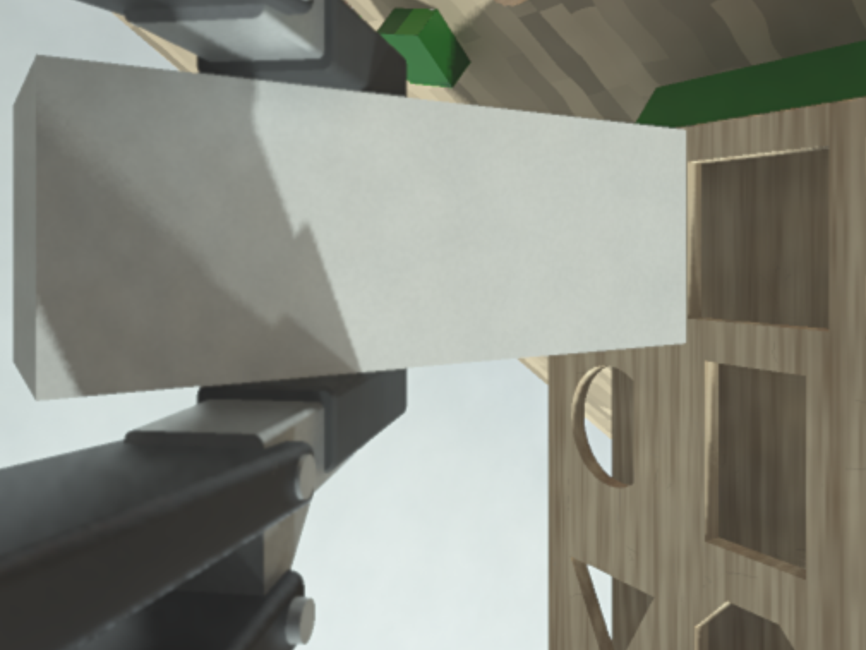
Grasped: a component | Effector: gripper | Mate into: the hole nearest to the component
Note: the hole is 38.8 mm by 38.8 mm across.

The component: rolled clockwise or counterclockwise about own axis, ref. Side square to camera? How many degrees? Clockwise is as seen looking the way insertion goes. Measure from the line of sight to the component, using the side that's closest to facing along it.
counterclockwise, 1 degree
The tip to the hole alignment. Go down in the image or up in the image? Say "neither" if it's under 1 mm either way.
neither
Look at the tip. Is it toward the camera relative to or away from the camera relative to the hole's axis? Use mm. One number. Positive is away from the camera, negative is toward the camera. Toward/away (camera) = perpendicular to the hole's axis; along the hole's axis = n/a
0.0
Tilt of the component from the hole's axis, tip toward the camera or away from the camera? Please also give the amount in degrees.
0 degrees
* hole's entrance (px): (752, 239)
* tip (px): (613, 237)
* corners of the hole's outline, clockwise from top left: (687, 161), (828, 145), (828, 331), (687, 318)
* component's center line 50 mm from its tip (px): (386, 235)
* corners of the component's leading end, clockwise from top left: (554, 151), (685, 130), (685, 343), (553, 326)
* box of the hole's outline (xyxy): [687, 145, 828, 331]
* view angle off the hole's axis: 38 degrees
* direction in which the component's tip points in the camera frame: [0.83, 0.00, 0.55]
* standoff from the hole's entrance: 42.4 mm
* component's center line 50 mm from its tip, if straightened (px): (386, 235)
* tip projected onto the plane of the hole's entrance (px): (752, 239)
